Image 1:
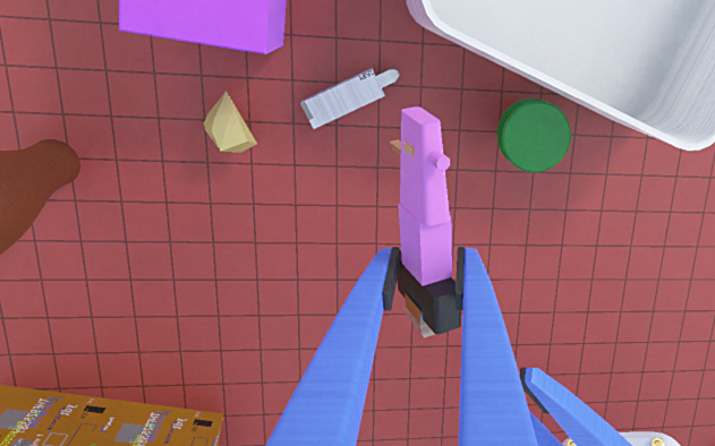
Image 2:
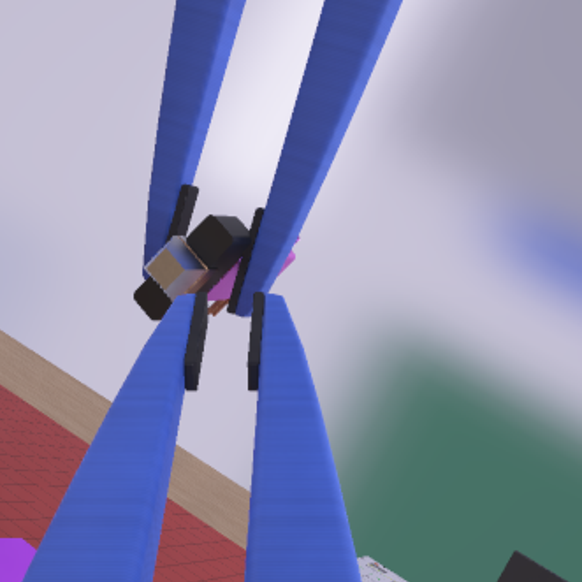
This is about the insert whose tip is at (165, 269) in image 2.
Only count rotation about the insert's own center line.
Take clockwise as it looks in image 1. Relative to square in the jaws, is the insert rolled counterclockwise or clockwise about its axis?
counterclockwise
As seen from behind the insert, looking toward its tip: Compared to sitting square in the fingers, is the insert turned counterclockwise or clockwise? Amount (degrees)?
counterclockwise, 30°
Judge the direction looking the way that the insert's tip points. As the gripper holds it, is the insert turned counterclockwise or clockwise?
counterclockwise
